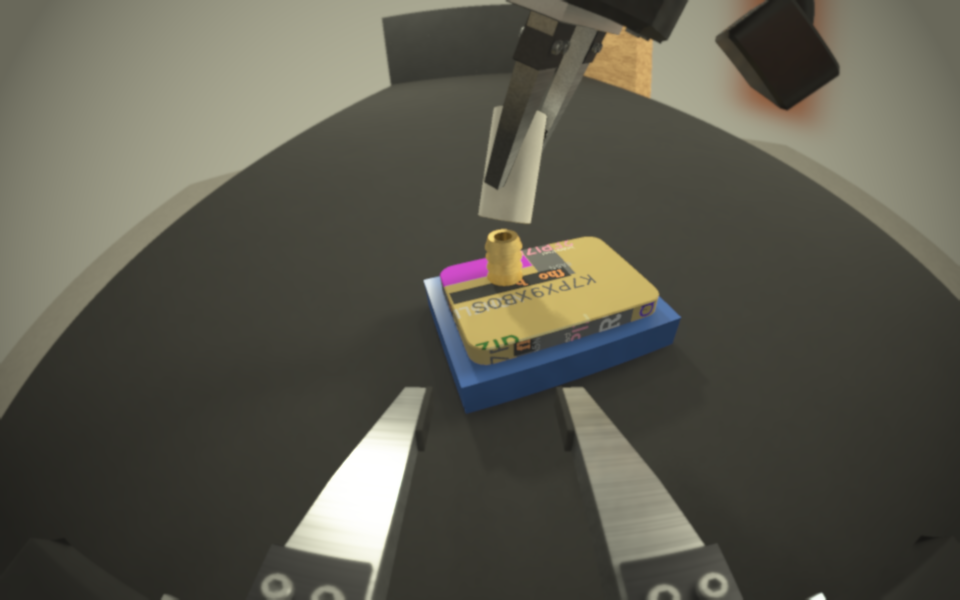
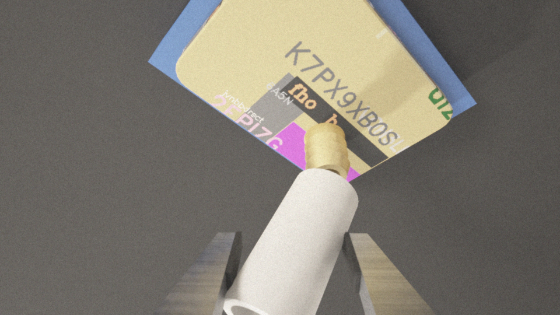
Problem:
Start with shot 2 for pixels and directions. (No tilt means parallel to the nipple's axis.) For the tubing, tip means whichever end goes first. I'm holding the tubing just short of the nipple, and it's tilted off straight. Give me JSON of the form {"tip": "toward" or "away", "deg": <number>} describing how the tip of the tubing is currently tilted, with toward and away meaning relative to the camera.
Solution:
{"tip": "away", "deg": 5}
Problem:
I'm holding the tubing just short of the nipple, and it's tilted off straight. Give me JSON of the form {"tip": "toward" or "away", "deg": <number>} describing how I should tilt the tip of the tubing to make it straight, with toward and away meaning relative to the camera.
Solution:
{"tip": "toward", "deg": 5}
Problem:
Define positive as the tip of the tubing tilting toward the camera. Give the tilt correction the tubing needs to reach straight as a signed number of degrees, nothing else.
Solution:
5
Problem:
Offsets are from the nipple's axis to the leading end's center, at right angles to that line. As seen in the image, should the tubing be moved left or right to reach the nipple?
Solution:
Right
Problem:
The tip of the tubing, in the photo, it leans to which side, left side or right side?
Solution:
right
